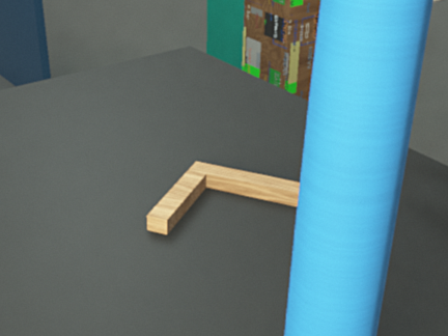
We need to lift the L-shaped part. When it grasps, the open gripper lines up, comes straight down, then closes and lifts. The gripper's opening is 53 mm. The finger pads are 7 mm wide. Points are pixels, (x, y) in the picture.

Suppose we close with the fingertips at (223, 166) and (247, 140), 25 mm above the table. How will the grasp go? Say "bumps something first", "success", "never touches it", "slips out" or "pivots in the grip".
never touches it
